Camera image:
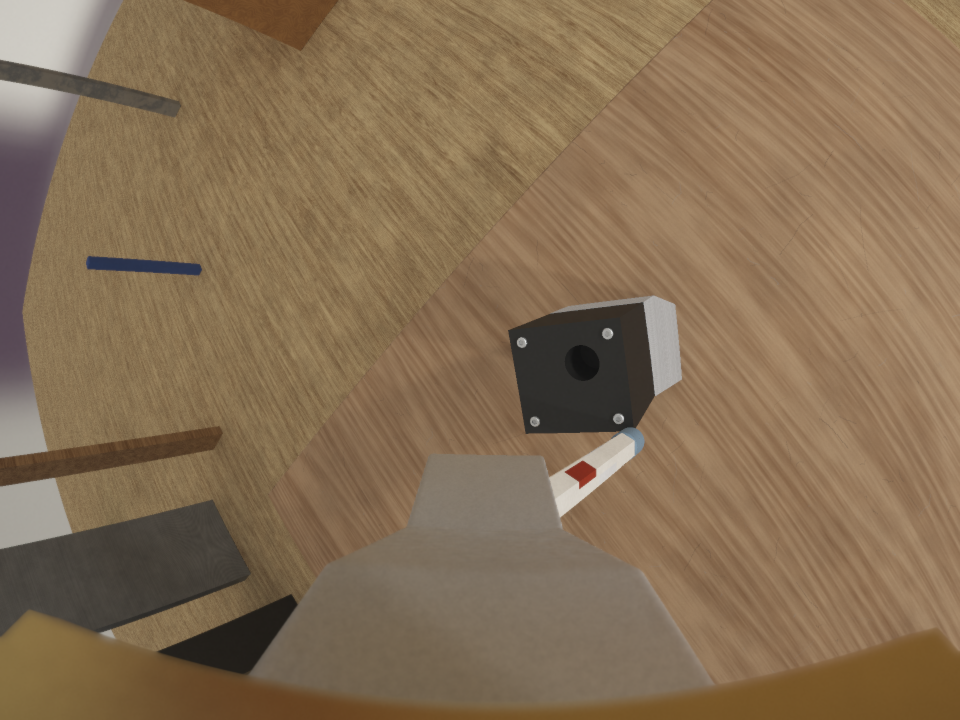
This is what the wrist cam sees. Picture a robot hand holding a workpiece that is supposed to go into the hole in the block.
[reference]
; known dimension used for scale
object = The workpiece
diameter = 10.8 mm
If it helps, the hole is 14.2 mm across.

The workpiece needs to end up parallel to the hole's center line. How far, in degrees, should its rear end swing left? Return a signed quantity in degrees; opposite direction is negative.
-3
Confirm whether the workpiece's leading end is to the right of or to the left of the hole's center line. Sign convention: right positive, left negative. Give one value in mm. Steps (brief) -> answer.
Leading end at (631, 440), hole at (581, 363)
Gap along the axis ≈ 2.7 mm
Pushed straight in, it lands at (632, 438)
Its miss has a component of 57.0 px right
Scale that way ≈ 2.5 px/mm
Offset = 57.0 / 2.5 = 22.8 mm
So: 22.8
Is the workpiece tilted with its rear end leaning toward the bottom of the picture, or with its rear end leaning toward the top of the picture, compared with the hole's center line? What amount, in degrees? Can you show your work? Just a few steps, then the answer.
Leading end at (631, 440)
50 mm back along its center line: (588, 471)
If it were straight, that would be at (594, 500)
The difference has a component of 25.9 px toward the top of the picture
At about 2.96 px/mm, that's 25.9 / 2.96 = 8.8 mm
Its rear end leans asin(8.8 / 50) = 10° that way, so its leading end points toward the bottom of the picture
So: 10 degrees up
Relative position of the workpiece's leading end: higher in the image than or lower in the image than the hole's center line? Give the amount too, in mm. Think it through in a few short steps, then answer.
Leading end at (631, 440), hole at (581, 363)
Gap along the axis ≈ 2.7 mm
Pushed straight in, it lands at (632, 438)
Its miss has a component of 67.0 px toward the bottom of the picture
Scale that way ≈ 2.46 px/mm
Offset = 67.0 / 2.46 = 27.2 mm
So: 27.2 mm lower
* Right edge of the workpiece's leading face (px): (642, 442)
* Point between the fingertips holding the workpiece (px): (484, 529)
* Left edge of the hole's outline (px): (564, 360)
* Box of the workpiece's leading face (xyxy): [620, 429, 642, 451]
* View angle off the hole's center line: 22 degrees
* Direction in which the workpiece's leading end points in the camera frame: [0.52, -0.04, 0.85]
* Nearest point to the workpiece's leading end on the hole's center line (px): (579, 364)
